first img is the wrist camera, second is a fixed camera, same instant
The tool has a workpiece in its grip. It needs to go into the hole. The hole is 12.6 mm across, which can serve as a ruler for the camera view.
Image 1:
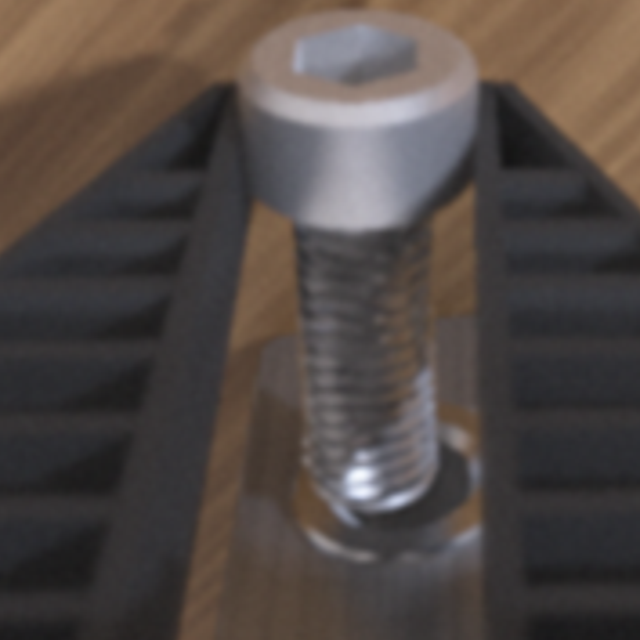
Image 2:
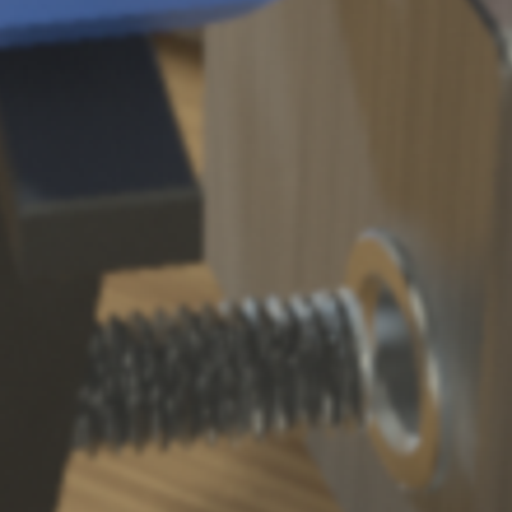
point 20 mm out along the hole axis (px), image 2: (152, 403)
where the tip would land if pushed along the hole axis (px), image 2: (400, 351)
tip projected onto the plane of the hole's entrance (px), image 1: (377, 499)
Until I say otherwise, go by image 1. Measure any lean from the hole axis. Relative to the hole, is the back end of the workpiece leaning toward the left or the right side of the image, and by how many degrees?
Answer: Toward the right side, 7 degrees
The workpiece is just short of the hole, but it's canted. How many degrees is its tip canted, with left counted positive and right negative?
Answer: +7°
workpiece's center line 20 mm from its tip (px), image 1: (365, 289)
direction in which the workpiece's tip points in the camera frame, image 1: [-0.02, 0.86, 0.51]
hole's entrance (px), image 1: (404, 473)
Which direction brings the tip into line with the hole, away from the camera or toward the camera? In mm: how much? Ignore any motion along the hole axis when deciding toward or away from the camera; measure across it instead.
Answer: 2.6 mm away
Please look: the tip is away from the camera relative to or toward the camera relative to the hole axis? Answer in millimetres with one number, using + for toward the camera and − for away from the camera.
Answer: 2.6
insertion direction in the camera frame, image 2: [0.97, -0.14, 0.19]
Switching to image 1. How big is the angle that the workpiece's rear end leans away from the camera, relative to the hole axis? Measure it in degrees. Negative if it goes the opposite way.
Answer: 0
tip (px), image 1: (371, 469)
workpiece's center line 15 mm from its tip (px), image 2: (173, 378)
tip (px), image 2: (357, 358)
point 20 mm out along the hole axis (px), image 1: (371, 303)
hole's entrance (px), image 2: (388, 362)
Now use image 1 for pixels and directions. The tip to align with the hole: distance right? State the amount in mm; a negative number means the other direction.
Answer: 2.9
